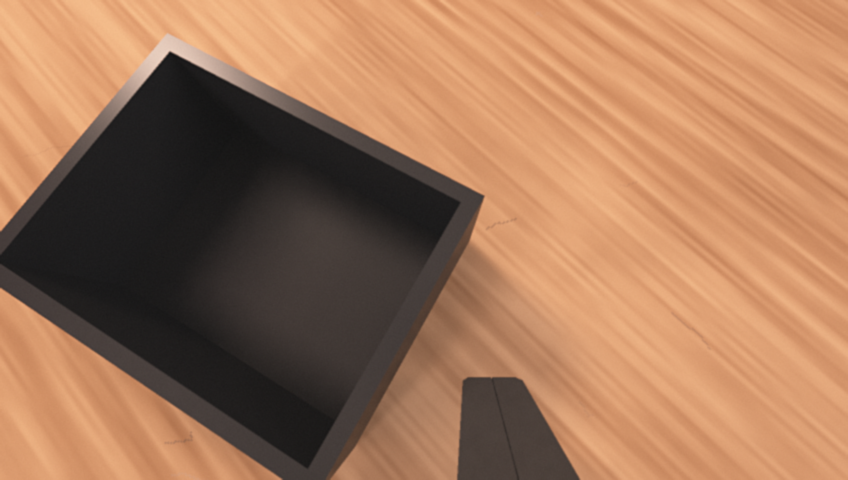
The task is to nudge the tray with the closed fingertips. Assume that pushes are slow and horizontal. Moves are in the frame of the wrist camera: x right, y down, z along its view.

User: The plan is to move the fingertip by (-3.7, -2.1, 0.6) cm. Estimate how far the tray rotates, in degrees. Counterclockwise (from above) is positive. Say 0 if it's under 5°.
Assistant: 0

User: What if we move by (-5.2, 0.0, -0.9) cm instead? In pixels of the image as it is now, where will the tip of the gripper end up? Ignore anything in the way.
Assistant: (251, 398)

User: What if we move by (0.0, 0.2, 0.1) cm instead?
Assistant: (490, 390)
